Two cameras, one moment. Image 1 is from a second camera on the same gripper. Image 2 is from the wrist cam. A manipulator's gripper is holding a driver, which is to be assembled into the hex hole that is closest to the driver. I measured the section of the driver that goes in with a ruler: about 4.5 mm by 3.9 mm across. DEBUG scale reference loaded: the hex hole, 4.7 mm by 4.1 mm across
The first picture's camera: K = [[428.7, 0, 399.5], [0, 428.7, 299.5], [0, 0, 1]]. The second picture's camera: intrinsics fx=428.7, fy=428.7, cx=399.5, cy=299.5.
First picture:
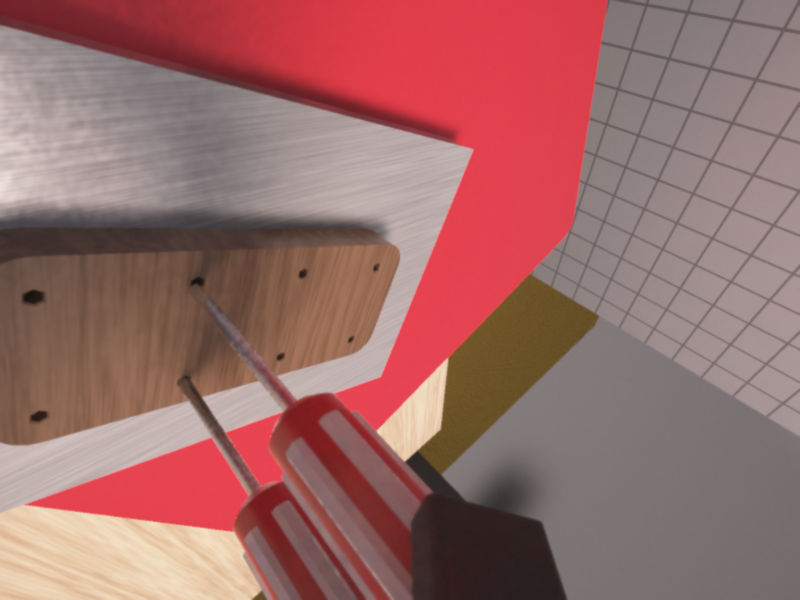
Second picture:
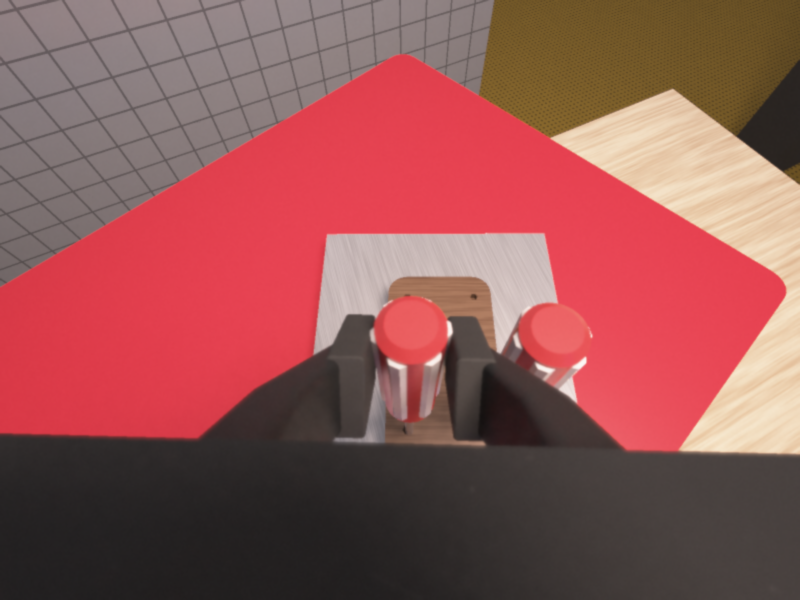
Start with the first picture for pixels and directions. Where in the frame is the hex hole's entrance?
(198,283)
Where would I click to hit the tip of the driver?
(195,288)
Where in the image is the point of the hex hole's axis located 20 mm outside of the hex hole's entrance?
(225,315)
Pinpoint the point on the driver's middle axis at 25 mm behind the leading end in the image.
(229,331)
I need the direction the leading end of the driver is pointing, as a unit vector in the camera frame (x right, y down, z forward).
[-0.67, -0.53, 0.52]
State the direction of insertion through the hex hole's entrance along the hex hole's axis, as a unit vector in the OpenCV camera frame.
[-0.67, -0.53, 0.52]
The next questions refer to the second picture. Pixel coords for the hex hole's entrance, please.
(407,429)
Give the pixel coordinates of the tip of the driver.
(409,431)
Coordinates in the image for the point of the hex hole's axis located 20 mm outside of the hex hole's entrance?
(407,421)
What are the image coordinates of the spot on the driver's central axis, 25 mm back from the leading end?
(409,421)
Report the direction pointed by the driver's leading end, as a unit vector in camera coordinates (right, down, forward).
[0.02, 0.49, 0.87]
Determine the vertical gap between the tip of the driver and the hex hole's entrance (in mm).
1
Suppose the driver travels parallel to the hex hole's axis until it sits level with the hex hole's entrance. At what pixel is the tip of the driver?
(409,432)
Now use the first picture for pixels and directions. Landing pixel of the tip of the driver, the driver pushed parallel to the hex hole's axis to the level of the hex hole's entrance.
(193,286)
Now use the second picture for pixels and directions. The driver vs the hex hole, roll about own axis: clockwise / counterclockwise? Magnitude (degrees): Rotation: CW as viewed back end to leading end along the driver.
1 degree clockwise
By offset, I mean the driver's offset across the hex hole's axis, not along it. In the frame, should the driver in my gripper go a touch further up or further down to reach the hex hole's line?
up
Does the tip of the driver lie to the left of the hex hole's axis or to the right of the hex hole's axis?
right
